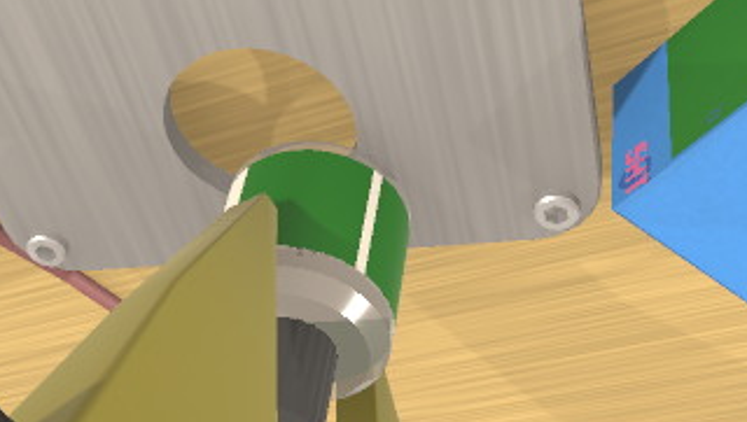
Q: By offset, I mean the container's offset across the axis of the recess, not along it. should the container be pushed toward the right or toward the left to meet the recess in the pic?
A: toward the left

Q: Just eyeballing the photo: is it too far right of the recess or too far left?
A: It's too far right.

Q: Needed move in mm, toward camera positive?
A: 7.9 mm

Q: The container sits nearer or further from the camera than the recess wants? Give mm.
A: Further, 7.9 mm.

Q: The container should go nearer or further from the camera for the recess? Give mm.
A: Nearer, 7.9 mm.
